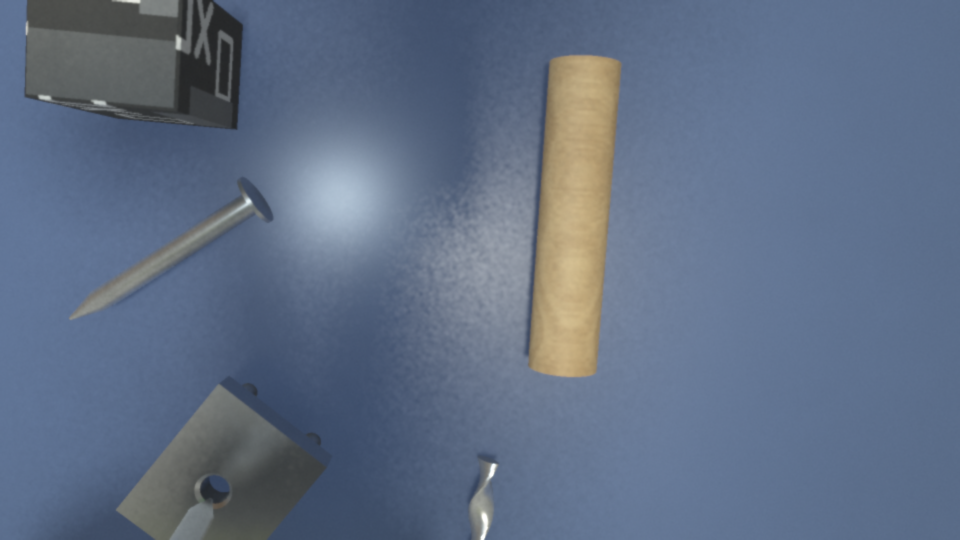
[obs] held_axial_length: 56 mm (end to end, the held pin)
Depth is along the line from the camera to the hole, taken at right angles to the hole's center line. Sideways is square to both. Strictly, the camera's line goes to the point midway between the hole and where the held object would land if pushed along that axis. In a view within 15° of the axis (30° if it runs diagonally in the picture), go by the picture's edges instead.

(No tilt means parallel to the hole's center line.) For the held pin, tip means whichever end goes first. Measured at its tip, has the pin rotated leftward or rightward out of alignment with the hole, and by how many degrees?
Leftward, 4°
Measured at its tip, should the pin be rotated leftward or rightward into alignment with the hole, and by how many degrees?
Rightward, 4°
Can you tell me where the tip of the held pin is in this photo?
(210, 499)
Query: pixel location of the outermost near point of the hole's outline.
(222, 479)
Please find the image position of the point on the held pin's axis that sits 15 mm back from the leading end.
(191, 531)
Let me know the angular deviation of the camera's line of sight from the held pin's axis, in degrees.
28°
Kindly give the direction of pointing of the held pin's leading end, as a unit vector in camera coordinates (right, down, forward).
[-0.12, -0.11, 0.99]
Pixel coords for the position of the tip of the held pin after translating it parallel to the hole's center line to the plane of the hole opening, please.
(215, 493)
